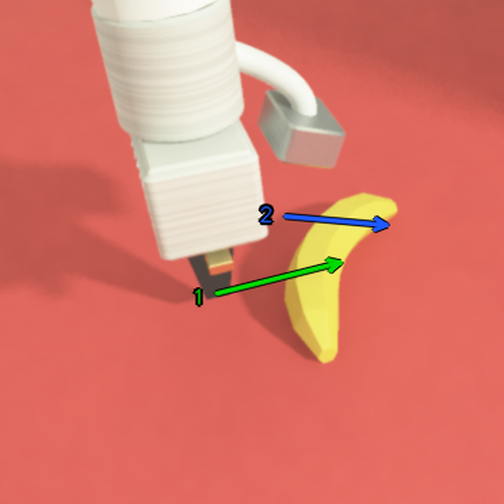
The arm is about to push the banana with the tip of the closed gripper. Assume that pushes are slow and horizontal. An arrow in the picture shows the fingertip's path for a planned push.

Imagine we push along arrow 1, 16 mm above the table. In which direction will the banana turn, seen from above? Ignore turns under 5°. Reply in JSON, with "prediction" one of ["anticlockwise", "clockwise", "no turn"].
{"prediction": "anticlockwise"}
